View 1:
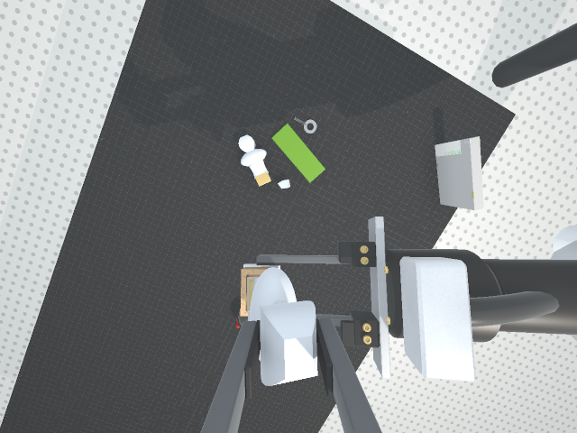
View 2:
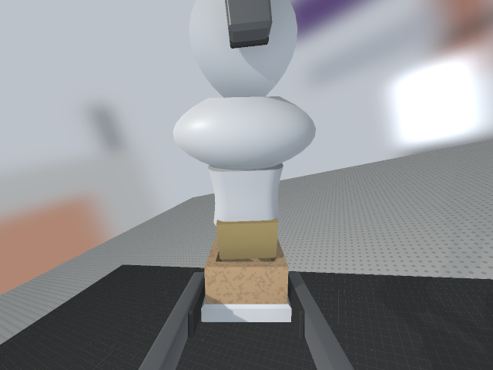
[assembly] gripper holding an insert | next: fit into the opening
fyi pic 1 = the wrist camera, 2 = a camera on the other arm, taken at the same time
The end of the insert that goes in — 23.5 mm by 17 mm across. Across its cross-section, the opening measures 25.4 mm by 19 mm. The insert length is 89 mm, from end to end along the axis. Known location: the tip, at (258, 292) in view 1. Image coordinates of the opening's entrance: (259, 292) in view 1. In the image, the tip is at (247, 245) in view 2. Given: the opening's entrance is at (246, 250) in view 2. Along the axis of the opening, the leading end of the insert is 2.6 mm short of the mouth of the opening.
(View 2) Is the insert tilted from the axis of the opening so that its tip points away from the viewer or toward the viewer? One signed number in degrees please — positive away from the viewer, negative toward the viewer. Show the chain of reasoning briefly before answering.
If it were straight, the insert would be seen about 64° from end-on
It's seen about 48° from end-on
Its back end leans 64 - 48 = 16° toward the viewer, so its tip points away from the viewer
=> 16
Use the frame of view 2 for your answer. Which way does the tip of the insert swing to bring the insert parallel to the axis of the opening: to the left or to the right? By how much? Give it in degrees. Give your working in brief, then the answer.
Tip at (247, 245)
50 mm back along its center line: (244, 133)
If it were straight, that would be at (247, 132)
The difference has a component of 2.5 px to the left
At about 2.6 px/mm, that's 2.5 / 2.6 = 1.0 mm
Its back end leans asin(1.0 / 50) = 1° that way, so its tip points to the right
=> Left, 1°
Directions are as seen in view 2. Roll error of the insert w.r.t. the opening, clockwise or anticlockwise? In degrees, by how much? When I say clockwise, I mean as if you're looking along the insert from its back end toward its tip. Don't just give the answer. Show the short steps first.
Across its tip, its midline runs from (222, 246) to (271, 244)
Matched to the opening, that would run from (223, 245) to (271, 244)
So it's rolled about 2° anticlockwise
=> Anticlockwise, 2°
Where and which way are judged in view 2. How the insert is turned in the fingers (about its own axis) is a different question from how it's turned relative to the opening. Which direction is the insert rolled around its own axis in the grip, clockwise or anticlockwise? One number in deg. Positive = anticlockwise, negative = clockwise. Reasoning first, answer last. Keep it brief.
Across its tip, its midline runs from (222, 246) to (271, 244)
Square in the fingers, that would run from (222, 246) to (271, 244)
So it's rolled about 0°
=> 0
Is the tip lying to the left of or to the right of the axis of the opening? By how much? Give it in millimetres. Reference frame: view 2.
Right, 0.4 mm
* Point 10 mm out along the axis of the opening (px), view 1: (257, 295)
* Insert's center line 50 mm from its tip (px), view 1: (274, 317)
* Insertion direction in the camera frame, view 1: [-0.01, 0.10, 0.99]
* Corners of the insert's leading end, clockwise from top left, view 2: (224, 234), (269, 233), (274, 257), (221, 259)
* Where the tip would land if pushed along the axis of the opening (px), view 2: (247, 250)
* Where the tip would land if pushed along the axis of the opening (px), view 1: (259, 291)
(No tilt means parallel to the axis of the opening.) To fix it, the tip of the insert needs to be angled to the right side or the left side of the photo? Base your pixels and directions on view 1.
It needs to be angled to the right side.
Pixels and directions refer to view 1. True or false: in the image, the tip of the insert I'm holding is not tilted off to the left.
False
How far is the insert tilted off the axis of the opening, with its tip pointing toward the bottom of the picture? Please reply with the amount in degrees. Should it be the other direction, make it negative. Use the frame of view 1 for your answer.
-1
